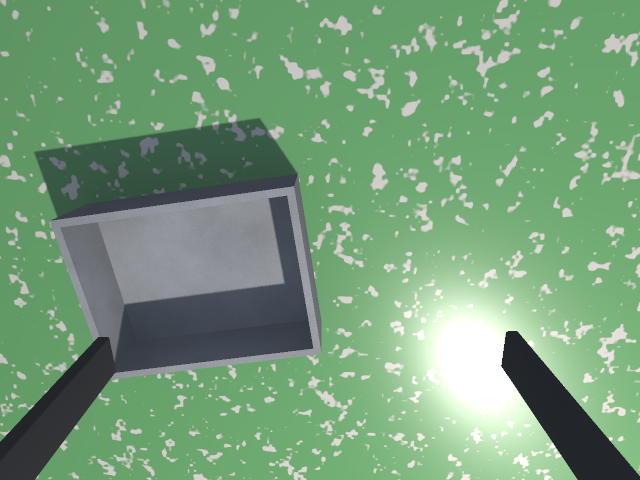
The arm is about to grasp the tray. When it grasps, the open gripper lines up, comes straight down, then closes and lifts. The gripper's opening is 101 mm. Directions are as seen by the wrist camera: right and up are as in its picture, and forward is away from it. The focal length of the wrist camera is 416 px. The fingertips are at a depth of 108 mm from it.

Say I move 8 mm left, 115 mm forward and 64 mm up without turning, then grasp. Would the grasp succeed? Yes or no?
No
